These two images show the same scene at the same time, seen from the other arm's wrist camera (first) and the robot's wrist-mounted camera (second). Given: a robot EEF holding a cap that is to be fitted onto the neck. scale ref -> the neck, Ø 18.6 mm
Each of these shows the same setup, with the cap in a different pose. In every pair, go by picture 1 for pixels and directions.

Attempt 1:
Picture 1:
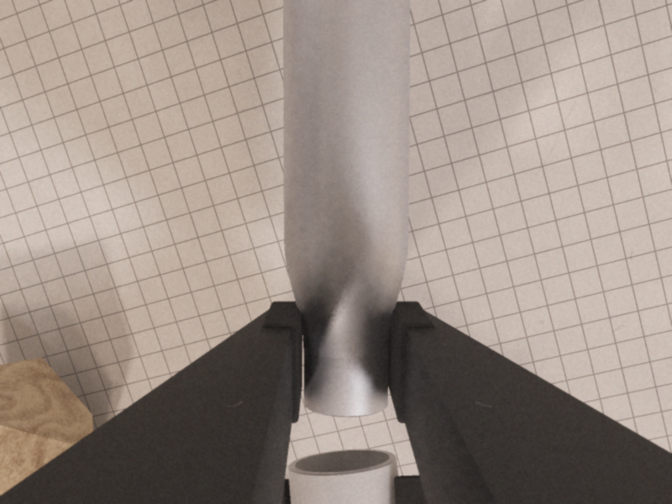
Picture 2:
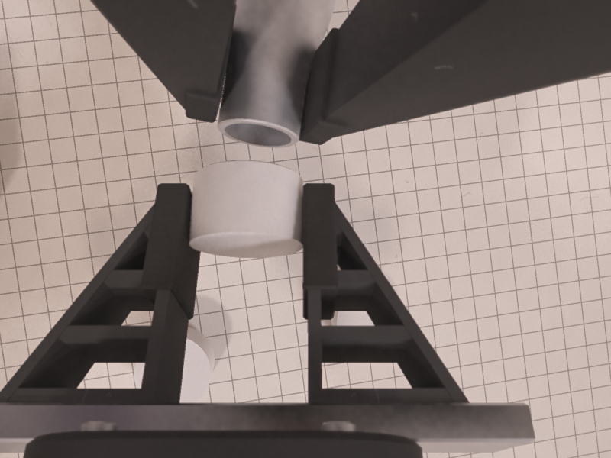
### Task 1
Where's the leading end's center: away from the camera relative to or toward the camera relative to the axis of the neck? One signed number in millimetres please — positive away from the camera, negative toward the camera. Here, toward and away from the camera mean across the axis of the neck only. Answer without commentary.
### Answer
-3

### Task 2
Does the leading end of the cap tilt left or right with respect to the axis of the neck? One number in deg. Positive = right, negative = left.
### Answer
-5.5
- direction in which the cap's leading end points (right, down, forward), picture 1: [-0.09, -0.99, 0.11]
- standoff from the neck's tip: 11 mm

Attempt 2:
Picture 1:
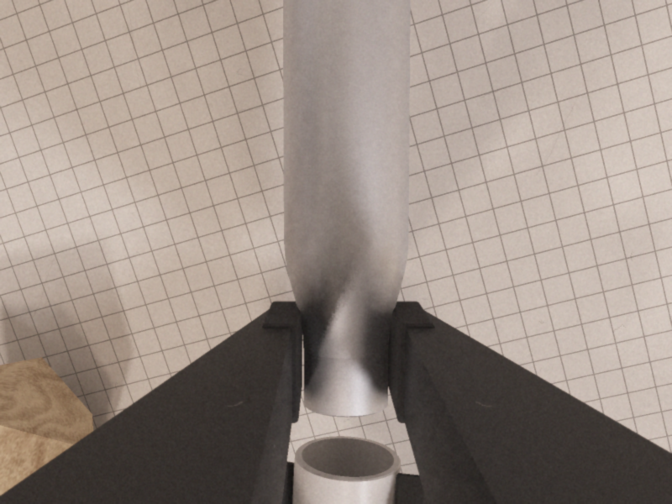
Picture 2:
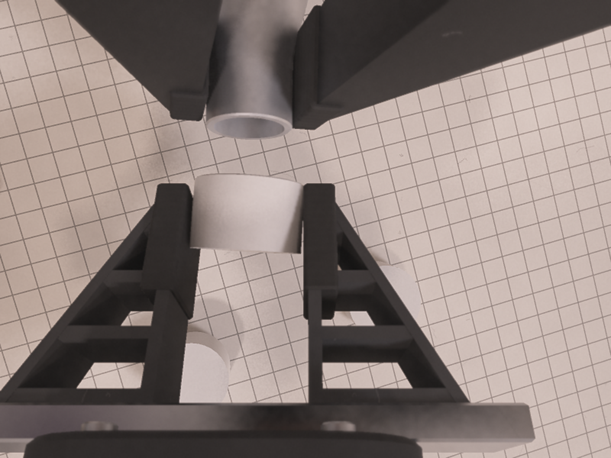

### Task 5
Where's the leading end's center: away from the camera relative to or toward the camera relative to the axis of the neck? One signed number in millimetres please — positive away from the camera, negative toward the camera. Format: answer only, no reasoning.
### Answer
1

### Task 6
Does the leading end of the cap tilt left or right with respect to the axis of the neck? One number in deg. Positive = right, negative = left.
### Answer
2.9
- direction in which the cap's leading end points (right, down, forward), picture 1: [0.05, -0.99, -0.10]
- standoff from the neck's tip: 12 mm

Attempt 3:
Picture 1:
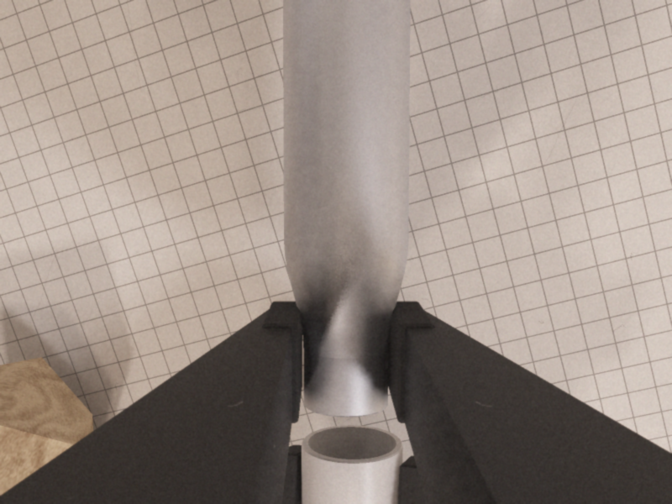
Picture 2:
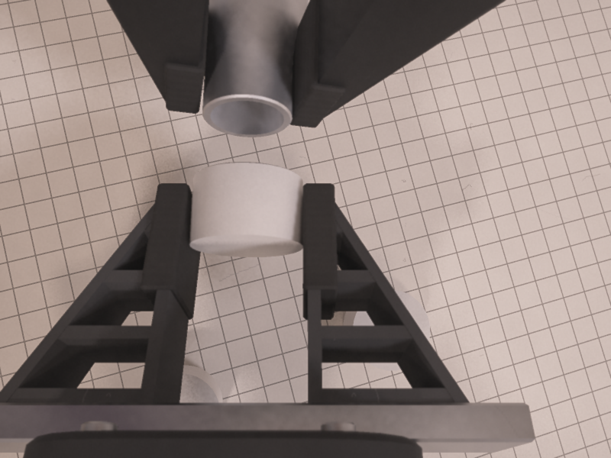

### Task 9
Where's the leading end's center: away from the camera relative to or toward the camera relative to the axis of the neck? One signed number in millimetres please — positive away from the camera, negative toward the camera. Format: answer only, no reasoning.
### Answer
7

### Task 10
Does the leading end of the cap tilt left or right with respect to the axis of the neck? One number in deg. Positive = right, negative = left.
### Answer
-0.2
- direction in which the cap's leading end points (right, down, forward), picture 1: [0.00, -1.00, -0.07]
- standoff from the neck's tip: 11 mm

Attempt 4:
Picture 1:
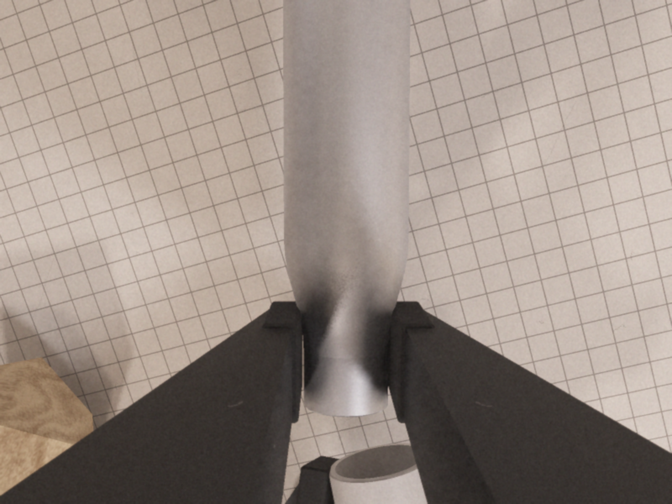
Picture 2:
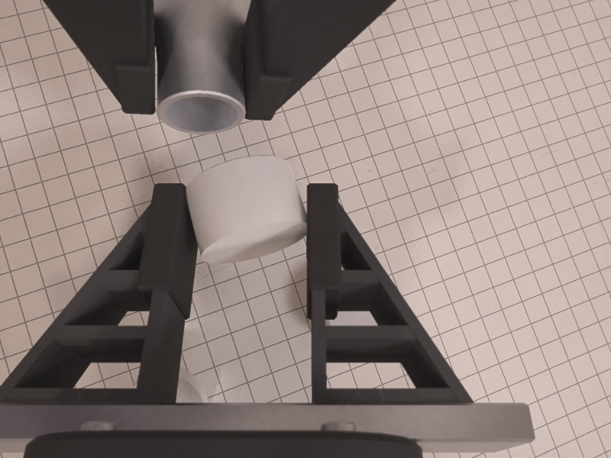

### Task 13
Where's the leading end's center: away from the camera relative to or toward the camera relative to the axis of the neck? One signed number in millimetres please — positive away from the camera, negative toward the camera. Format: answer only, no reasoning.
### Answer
4

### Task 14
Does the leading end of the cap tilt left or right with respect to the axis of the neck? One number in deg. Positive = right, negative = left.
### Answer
-11.6
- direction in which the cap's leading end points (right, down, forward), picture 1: [-0.20, -0.98, 0.01]
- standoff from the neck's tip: 14 mm
